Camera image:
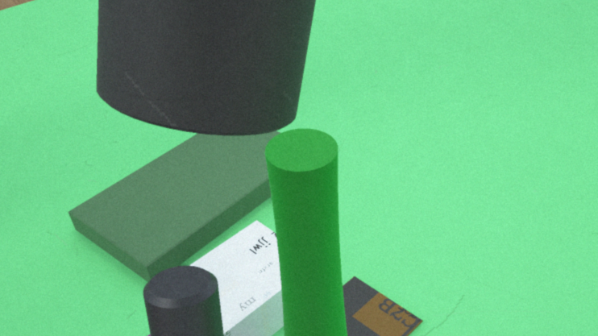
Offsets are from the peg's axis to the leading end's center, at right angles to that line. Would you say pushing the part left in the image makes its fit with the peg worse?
No
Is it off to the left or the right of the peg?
right
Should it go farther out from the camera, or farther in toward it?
Farther out from the camera, 3 mm.
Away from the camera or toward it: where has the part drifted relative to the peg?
Toward it
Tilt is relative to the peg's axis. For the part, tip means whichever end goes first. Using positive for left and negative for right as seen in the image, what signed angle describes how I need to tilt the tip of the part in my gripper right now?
-11°
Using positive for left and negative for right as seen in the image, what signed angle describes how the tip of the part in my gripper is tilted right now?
11°
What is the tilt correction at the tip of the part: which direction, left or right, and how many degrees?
Right, 11°
